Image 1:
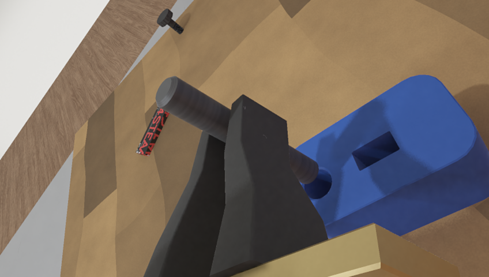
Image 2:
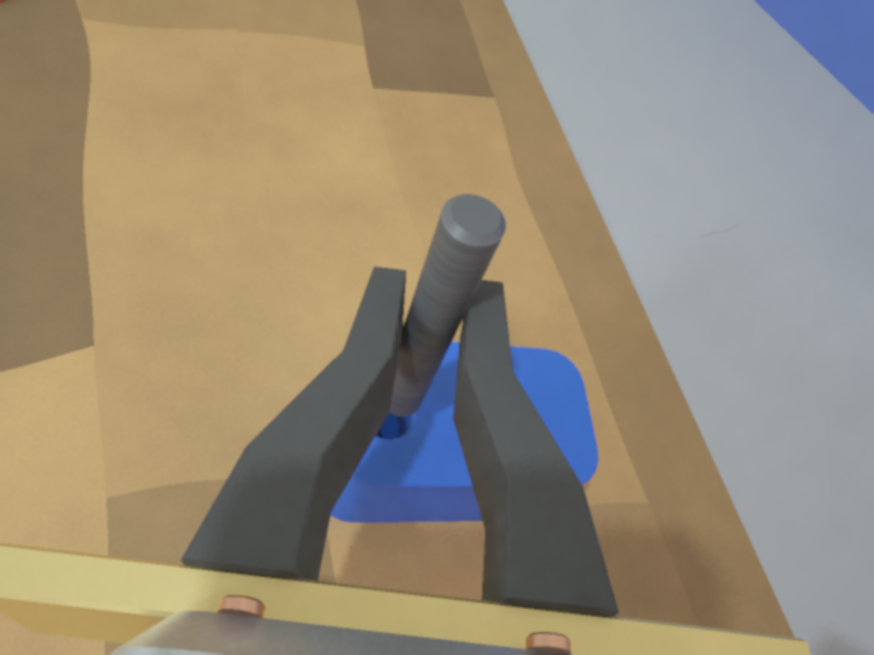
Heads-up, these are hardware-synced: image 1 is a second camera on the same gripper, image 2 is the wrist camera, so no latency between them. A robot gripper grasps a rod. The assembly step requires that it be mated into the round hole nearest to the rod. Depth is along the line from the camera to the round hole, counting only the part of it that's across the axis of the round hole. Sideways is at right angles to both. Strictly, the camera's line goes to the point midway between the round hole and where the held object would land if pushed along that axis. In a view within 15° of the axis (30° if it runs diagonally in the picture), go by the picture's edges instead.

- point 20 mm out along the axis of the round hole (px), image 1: (287, 163)
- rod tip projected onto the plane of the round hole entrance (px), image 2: (394, 410)
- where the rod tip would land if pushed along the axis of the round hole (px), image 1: (319, 179)
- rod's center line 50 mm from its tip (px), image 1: (209, 115)

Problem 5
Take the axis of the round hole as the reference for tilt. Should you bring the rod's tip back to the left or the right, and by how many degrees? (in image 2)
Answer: The left, 4°

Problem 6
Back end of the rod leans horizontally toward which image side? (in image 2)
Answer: Left
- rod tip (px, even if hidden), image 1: (309, 172)
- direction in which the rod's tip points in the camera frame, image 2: [-0.21, 0.50, 0.84]
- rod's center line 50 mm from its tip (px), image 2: (449, 278)
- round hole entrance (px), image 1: (316, 183)
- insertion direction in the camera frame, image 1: [0.65, 0.43, 0.63]
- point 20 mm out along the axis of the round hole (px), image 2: (409, 379)
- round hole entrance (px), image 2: (388, 413)

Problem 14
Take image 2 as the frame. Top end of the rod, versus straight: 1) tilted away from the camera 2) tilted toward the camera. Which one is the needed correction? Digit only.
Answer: 1

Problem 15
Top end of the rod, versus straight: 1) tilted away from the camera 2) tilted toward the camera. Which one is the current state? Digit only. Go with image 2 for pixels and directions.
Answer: 2
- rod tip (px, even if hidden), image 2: (400, 399)
